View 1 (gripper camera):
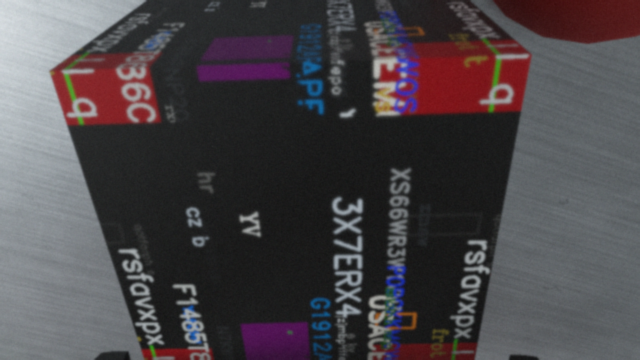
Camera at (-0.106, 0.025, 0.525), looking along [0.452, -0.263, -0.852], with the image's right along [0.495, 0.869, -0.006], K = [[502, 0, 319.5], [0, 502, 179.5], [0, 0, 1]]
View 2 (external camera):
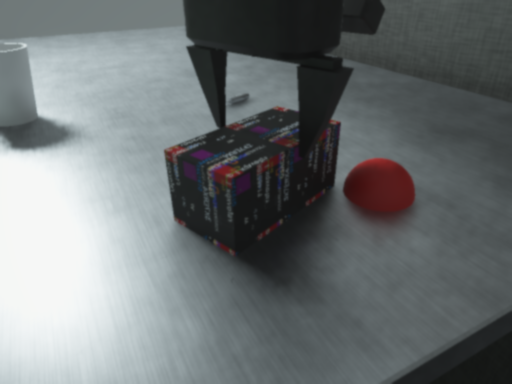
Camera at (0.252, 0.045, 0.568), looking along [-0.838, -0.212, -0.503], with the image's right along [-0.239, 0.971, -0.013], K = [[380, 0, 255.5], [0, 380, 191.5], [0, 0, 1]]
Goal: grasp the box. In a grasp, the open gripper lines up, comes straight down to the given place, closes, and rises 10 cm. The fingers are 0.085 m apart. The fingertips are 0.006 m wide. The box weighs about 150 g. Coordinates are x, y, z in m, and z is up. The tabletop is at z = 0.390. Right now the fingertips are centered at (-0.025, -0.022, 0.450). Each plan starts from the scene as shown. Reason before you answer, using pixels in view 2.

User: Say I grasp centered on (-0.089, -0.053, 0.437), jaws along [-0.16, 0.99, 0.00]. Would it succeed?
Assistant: Open fingertips: (200, 124) and (286, 125)
Their height above the table: 0.047 m
Way in: a finger hits the box at (287, 108).
Answer: No

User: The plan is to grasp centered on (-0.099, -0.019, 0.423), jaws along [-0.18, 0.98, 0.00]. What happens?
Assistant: Open fingertips: (236, 137) and (321, 138)
Their height above the table: 0.033 m
Way in: clear.
The fingers overlap it by 0.031 m from their tips.
They meet a corner or a slope.
That's too steep for friction to hold.
Answer: It slips out as the fingers close.

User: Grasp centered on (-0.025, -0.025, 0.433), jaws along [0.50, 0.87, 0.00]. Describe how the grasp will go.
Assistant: Open fingertips: (221, 145) and (295, 175)
Their height above the table: 0.043 m
Way in: clear.
The fingers overlap it by 0.021 m from their tips.
Width at the pads: 0.070 m
Once gripped, the pads press on it head-on.
Weight: about 150 g
Center of mass: (259, 170), 0.005 m horizontally from the middle of where it's gripped
The pads can hold that.
Answer: It's held firmly, and lifts cleanly.

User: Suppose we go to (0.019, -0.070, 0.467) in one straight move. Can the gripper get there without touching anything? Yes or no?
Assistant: Path of the gripper's tip: (258, 140) to (178, 136)
Height above the table: 0.060 m to 0.077 m
Nothing is in the way.
Answer: Yes

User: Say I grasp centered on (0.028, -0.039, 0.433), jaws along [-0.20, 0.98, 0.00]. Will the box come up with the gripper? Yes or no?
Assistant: Open fingertips: (160, 188) and (277, 189)
Their height above the table: 0.043 m
Way in: clear.
The fingers overlap it by 0.021 m from their tips.
They meet a corner or a slope.
That's too steep for friction to hold.
Answer: No

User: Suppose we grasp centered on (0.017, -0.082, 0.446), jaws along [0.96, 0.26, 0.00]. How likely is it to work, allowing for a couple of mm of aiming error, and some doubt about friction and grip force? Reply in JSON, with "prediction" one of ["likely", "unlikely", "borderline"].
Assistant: Open fingertips: (177, 138) and (157, 187)
Their height above the table: 0.056 m
Way in: clear.
The fingers overlap it by 0.008 m from their tips.
They meet a corner or a slope.
That's too steep for friction to hold.
Answer: {"prediction": "unlikely"}
